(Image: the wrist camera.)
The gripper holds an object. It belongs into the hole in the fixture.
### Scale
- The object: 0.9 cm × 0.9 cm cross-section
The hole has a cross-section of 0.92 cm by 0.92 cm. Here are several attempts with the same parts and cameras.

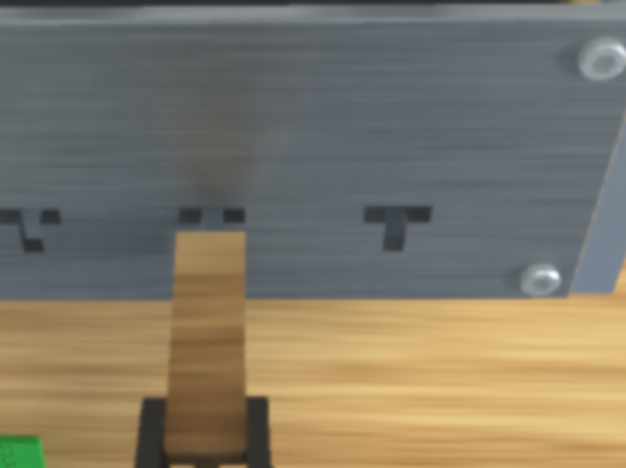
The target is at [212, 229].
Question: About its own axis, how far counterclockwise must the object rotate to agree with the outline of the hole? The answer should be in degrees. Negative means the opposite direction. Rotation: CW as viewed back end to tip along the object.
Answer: 0
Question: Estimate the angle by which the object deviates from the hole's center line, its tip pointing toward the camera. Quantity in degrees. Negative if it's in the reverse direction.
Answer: 0
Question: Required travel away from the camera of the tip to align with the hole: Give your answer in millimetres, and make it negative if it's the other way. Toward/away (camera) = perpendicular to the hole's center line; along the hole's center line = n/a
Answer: 0
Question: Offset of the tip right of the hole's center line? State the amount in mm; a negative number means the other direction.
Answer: 0
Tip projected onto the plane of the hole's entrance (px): [212, 229]
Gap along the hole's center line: 4 mm

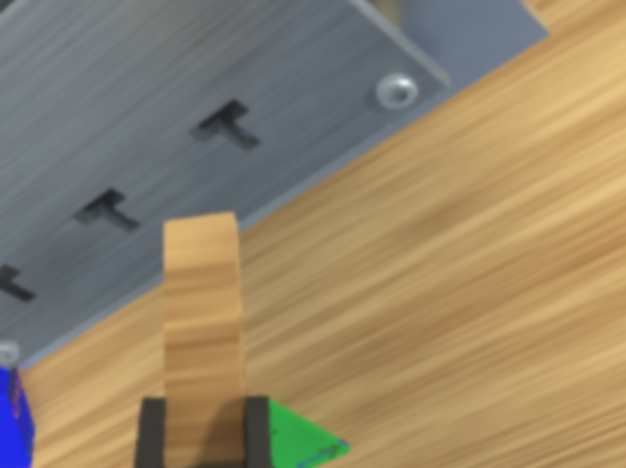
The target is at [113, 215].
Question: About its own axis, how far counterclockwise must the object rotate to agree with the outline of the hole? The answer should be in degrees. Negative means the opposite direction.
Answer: +33
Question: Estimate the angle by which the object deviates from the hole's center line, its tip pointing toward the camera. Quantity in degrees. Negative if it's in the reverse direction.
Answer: +7
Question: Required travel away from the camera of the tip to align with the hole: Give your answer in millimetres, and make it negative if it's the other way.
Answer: +16
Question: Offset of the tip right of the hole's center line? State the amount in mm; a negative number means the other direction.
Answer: +13
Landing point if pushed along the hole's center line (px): [201, 141]
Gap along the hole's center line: 17 mm

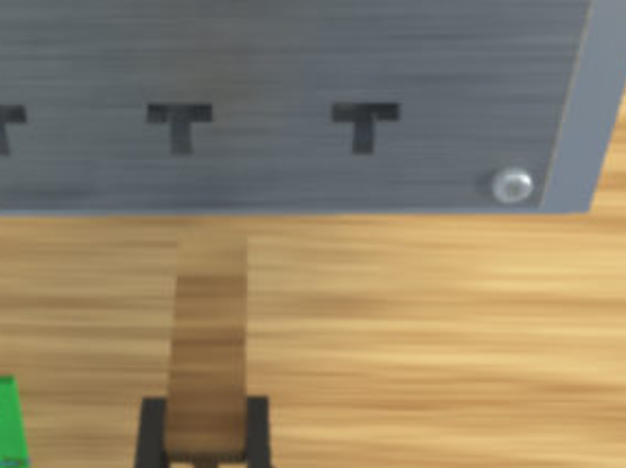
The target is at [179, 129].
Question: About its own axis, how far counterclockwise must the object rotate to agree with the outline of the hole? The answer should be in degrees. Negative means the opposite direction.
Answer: 0
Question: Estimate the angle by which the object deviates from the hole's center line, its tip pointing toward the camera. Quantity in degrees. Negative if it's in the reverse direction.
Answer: 0
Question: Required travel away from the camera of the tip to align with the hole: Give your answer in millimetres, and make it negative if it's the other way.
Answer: -12
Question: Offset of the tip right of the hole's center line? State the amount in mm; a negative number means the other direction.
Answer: +6
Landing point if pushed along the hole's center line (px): [216, 193]
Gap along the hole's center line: 12 mm

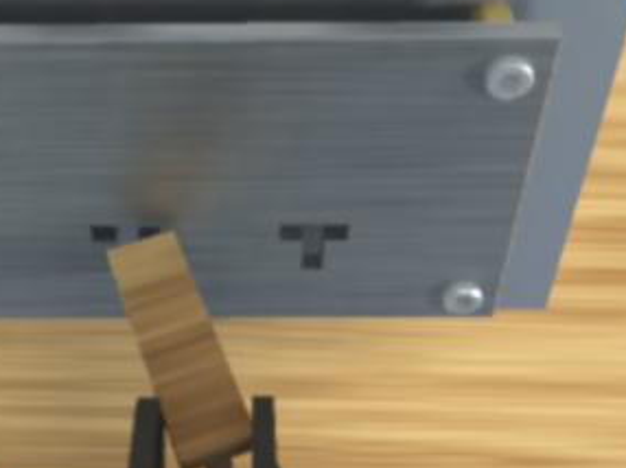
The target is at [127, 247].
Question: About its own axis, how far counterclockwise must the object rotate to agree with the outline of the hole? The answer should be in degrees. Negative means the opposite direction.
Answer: -3
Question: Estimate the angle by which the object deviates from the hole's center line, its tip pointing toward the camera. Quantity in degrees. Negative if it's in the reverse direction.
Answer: -3
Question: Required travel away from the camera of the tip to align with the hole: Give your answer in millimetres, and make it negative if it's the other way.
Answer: +1
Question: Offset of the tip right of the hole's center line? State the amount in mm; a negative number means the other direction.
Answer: +2
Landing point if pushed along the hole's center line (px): [144, 246]
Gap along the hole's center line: 3 mm

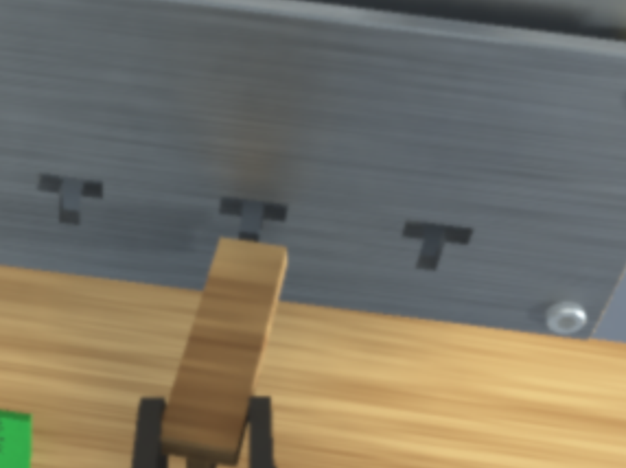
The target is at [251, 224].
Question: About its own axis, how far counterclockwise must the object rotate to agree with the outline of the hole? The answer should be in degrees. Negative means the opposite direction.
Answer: -6
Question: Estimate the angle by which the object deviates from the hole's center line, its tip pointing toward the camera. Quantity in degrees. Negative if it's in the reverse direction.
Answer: -2
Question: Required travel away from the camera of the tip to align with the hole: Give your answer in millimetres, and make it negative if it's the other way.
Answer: -2
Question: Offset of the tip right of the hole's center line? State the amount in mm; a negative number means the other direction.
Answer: +1
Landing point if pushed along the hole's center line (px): [256, 235]
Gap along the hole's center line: 5 mm

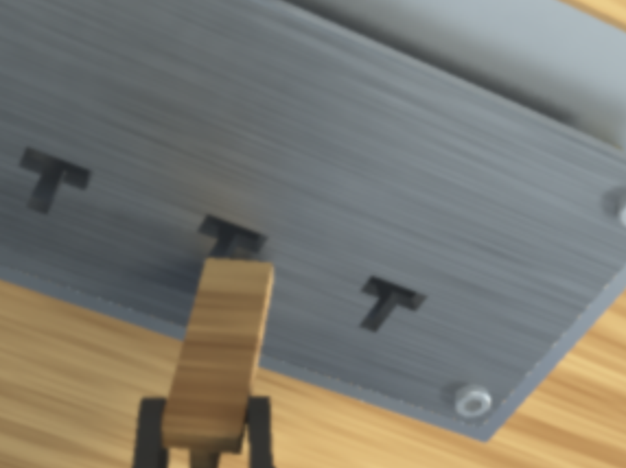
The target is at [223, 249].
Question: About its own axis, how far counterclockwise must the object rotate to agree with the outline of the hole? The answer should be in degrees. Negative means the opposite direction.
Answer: -27
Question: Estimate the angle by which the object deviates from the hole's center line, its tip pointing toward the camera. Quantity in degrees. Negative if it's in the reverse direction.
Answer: -5
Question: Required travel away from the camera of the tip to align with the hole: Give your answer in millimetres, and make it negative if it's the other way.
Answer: -6
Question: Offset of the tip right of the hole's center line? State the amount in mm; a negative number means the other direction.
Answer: +2
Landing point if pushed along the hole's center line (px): [239, 280]
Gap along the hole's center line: 1 mm
